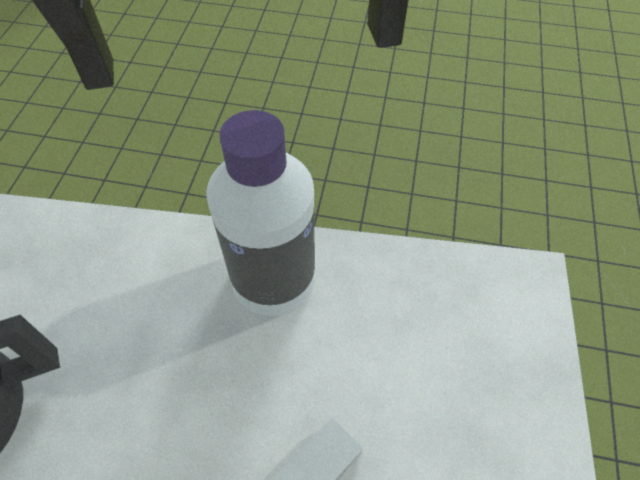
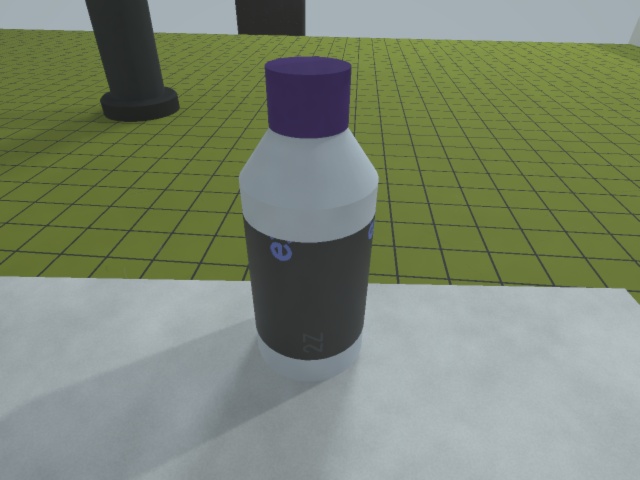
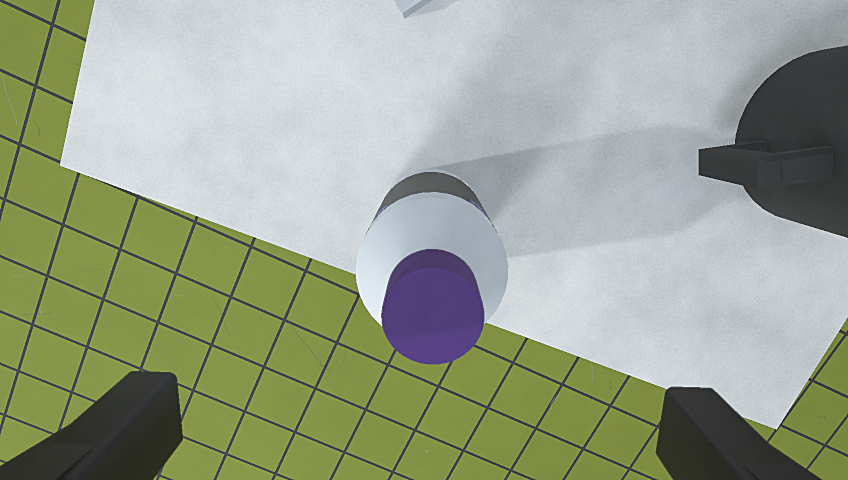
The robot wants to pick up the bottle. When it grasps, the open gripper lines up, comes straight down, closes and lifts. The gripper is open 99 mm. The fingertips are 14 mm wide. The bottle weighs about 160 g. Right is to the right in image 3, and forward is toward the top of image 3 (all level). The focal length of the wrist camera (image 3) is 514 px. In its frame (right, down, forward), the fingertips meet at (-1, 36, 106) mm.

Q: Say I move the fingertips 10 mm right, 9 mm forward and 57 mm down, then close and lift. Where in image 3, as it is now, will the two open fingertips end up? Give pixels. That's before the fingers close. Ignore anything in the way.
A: (293, 280) and (613, 289)

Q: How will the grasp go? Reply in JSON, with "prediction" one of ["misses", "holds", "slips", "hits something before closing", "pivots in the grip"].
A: {"prediction": "holds"}

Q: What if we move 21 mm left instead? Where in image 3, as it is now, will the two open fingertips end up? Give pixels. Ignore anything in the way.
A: (79, 407) and (556, 420)

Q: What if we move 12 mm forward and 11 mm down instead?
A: (199, 332) and (642, 345)

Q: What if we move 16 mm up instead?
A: (138, 458) and (694, 475)

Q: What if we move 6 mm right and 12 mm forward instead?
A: (203, 355) and (695, 369)

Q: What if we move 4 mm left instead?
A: (165, 406) and (641, 420)
